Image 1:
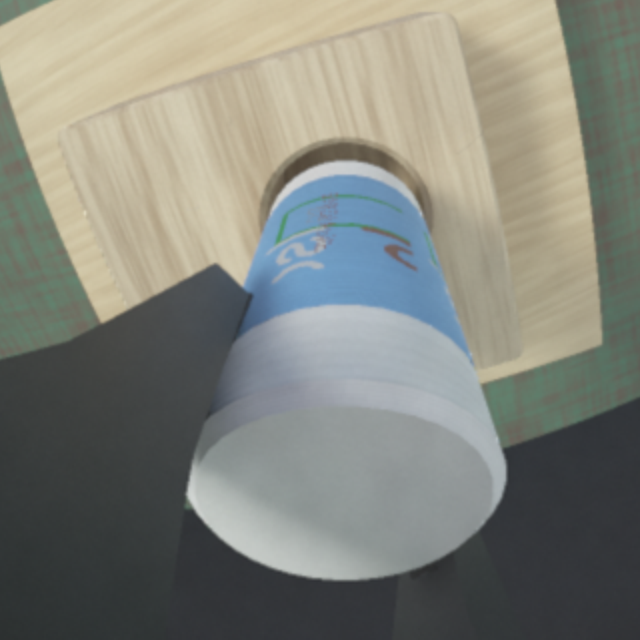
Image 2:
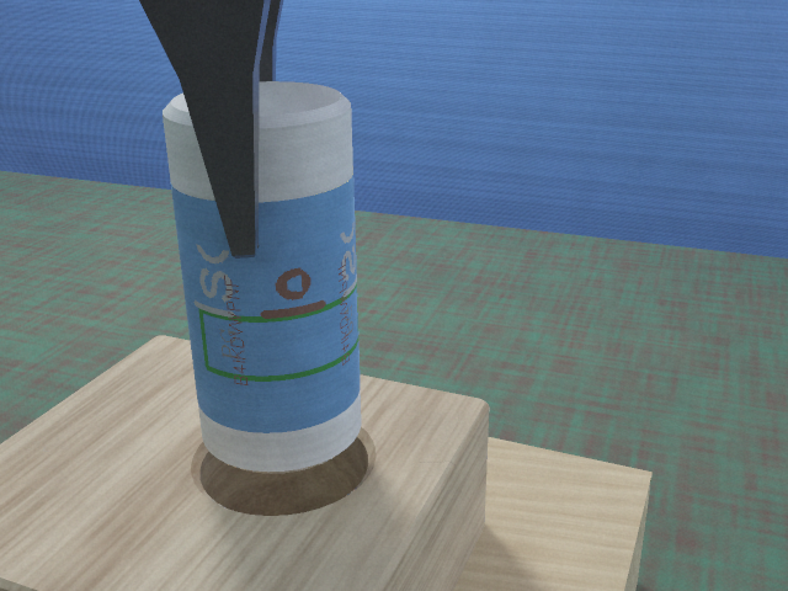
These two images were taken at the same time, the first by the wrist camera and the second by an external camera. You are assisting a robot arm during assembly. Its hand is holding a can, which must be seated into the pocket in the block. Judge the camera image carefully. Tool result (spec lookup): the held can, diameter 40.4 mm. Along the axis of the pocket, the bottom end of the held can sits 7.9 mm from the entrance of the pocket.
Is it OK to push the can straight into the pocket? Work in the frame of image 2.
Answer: Yes. It's lined up and straight, so push it straight in.
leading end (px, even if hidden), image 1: (346, 234)
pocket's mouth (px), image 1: (345, 222)
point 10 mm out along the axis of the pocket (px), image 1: (345, 237)
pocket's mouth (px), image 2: (284, 456)
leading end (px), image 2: (283, 430)
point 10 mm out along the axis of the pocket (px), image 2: (282, 423)
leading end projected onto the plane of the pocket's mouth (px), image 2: (284, 456)
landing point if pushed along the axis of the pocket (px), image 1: (346, 222)

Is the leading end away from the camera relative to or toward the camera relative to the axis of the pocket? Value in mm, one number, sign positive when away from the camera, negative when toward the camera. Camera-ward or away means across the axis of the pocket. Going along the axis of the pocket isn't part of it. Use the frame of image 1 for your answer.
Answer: 0.0
